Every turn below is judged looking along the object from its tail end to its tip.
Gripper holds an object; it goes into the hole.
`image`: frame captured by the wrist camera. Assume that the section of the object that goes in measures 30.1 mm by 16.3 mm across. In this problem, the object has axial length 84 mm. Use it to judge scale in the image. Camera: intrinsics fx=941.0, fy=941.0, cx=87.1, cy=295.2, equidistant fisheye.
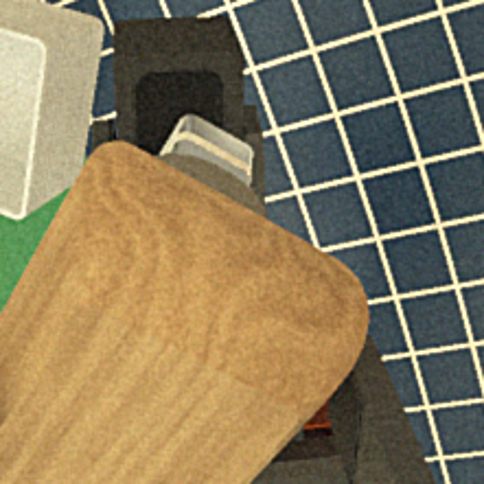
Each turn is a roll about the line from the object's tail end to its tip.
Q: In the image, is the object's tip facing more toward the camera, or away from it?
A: Away
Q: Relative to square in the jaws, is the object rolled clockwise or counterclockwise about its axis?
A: Clockwise
